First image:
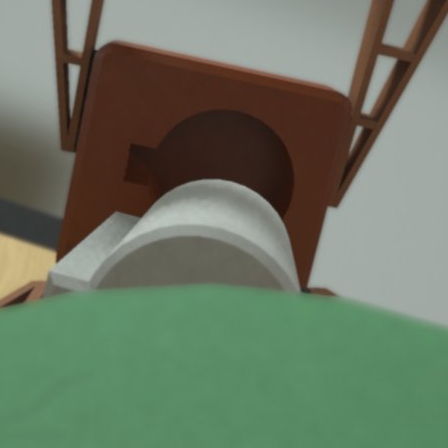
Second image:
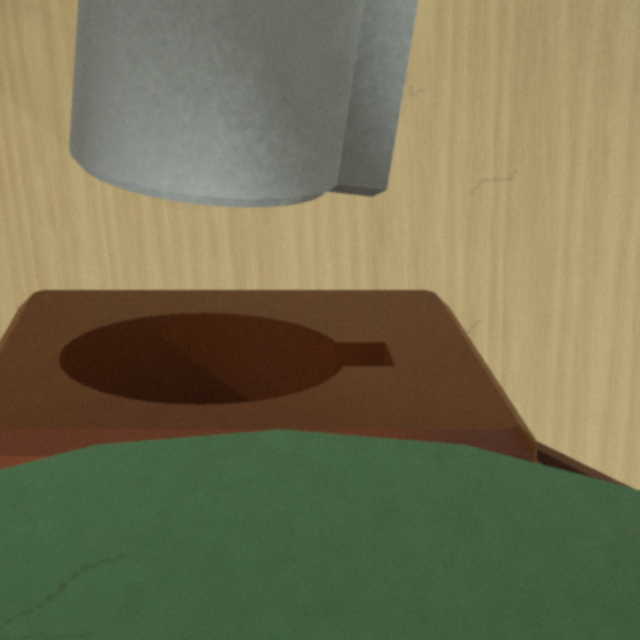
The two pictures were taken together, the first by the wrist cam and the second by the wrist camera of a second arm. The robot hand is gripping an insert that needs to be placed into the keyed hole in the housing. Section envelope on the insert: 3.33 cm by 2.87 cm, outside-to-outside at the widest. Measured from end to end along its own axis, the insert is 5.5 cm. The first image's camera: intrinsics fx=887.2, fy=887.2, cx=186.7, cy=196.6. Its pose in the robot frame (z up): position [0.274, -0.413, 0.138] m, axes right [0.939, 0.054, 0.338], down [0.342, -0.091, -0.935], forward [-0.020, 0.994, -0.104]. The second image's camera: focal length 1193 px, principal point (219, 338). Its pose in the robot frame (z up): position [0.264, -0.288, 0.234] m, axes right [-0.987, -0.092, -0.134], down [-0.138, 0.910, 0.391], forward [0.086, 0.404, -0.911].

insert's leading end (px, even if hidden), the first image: (212, 256)
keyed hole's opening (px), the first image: (221, 182)
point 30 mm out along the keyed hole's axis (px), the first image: (230, 218)
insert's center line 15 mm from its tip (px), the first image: (207, 274)
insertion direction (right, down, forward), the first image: [-0.01, -0.21, 0.98]
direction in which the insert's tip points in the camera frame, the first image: [0.08, -0.12, 0.99]
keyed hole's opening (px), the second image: (202, 353)
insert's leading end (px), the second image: (204, 171)
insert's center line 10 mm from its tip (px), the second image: (214, 76)
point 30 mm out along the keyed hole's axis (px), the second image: (200, 50)
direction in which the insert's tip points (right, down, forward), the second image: [-0.11, 0.92, 0.37]
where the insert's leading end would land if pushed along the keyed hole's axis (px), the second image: (204, 322)
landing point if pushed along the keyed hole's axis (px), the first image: (208, 233)
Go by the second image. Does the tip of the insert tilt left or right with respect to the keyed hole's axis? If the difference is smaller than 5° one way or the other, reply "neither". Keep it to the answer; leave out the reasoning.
left
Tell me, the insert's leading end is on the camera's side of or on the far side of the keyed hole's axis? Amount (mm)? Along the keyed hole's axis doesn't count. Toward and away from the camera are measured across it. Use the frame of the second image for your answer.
10.8 mm to the far side
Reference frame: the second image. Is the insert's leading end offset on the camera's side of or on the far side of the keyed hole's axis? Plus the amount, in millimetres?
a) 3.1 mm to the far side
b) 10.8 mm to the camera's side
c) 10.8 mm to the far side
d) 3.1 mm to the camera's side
c
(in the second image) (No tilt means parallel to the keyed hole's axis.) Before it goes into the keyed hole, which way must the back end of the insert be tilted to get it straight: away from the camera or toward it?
The back end must be tilted 4° away from the camera.
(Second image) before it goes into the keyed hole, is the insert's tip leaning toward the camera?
no
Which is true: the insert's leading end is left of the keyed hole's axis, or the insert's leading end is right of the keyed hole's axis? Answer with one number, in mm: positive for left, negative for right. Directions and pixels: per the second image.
-0.3
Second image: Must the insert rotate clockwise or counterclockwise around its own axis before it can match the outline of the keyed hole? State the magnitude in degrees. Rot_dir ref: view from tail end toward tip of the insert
2° counterclockwise
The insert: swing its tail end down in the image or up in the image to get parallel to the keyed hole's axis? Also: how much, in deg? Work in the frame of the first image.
5° down
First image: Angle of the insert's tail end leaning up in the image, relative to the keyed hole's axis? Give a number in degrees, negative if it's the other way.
5
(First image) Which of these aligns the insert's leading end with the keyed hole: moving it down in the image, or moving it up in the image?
up
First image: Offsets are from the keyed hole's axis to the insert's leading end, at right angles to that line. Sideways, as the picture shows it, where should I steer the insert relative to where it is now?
Further right
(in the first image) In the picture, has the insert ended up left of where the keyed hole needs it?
Yes
